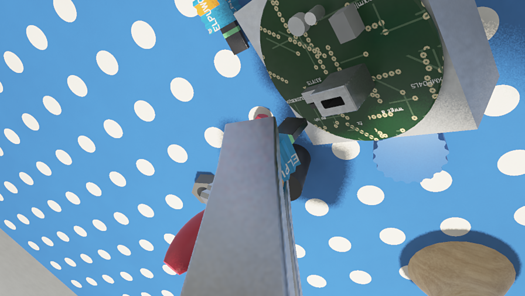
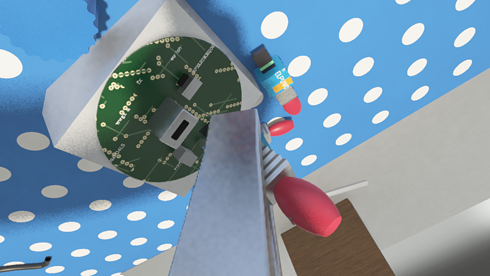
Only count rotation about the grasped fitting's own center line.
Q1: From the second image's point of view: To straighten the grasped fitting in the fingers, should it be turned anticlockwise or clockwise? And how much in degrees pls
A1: 13.5° clockwise
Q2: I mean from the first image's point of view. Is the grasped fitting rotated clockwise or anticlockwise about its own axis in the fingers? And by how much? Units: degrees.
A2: 13.5° anticlockwise
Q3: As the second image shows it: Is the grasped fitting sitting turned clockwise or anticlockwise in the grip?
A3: anticlockwise
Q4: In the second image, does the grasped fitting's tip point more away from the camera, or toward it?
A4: away
